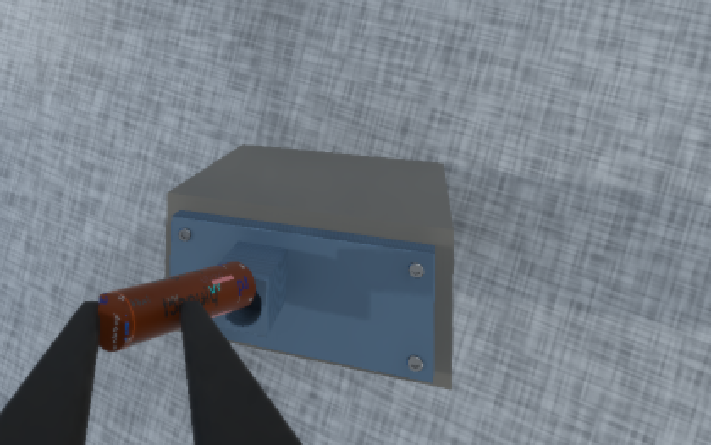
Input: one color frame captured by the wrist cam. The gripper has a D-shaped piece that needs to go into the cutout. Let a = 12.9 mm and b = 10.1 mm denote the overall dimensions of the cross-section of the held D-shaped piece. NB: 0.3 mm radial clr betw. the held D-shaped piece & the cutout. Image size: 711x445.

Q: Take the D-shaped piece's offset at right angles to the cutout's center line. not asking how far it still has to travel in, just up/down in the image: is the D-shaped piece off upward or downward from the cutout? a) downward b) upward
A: b
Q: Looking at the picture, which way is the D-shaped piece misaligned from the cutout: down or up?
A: Up
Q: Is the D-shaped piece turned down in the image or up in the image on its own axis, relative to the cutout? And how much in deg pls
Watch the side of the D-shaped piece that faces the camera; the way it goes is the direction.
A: up, 1 degree
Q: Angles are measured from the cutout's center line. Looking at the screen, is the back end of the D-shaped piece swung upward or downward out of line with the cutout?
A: upward
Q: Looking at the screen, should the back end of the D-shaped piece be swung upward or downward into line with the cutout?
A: downward
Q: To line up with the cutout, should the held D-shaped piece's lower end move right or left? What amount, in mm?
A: left, 0.2 mm
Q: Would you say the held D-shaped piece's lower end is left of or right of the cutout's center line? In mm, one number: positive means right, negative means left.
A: 0.2
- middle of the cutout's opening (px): [239, 303]
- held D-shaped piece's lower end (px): [237, 284]
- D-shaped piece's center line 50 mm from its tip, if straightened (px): [179, 363]
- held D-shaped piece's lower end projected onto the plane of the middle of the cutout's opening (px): [239, 280]
